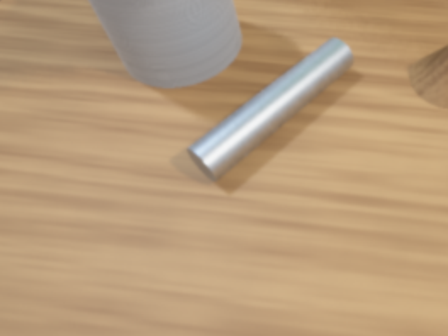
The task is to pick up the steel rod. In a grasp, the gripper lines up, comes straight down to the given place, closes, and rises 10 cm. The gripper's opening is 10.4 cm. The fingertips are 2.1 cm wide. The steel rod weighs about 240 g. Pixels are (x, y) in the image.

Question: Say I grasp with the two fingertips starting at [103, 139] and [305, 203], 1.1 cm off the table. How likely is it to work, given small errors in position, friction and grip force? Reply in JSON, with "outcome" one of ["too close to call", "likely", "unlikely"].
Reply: {"outcome": "too close to call"}
